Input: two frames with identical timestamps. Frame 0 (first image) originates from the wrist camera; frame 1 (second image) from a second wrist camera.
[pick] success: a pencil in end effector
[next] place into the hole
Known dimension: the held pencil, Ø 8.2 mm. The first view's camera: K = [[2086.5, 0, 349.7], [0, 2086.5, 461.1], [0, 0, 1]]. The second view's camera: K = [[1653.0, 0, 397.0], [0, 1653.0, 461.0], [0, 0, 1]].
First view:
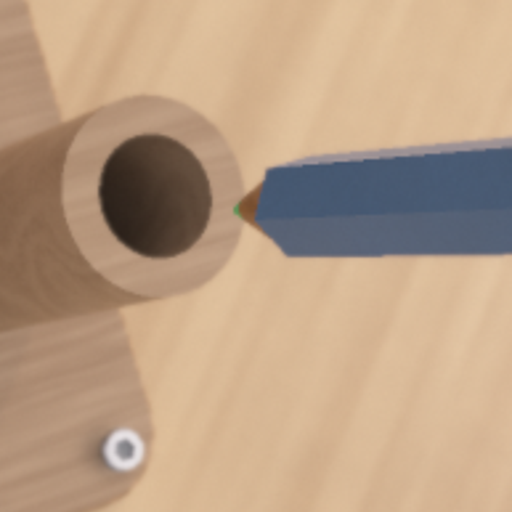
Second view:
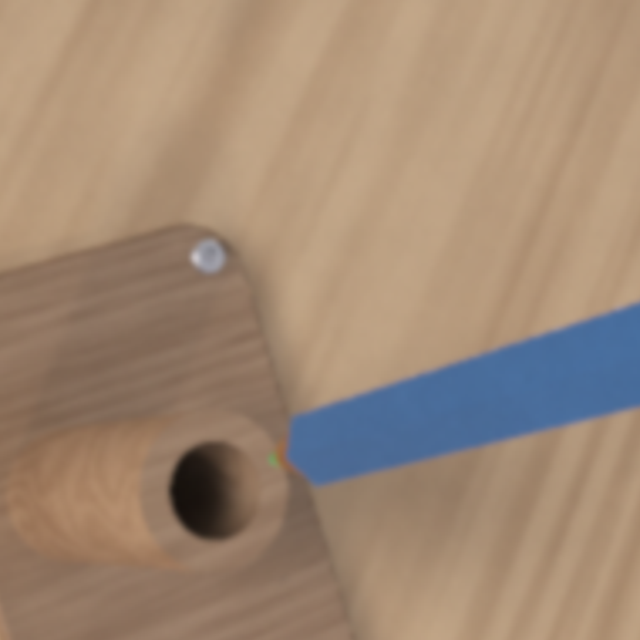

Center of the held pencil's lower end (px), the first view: (237, 209)
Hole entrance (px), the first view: (156, 196)
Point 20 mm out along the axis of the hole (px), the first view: (265, 162)
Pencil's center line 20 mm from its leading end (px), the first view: (364, 203)
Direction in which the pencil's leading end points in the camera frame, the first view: [-0.52, -0.08, 0.85]
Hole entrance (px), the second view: (215, 490)
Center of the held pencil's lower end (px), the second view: (273, 459)
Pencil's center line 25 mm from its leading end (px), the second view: (400, 422)
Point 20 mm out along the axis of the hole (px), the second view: (302, 488)
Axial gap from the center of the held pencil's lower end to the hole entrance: 14.6 mm
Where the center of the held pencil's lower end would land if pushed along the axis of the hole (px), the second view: (212, 462)
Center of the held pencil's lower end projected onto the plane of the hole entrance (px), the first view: (159, 231)

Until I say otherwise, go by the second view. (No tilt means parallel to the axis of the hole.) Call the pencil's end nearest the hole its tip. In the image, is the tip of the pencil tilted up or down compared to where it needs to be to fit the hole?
down

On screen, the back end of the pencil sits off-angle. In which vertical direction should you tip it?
Down

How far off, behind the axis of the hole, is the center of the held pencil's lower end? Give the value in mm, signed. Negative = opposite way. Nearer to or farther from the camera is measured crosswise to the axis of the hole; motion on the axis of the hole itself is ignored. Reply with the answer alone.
-0.2

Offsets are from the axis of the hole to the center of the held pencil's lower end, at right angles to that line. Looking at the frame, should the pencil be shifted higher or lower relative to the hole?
Lower
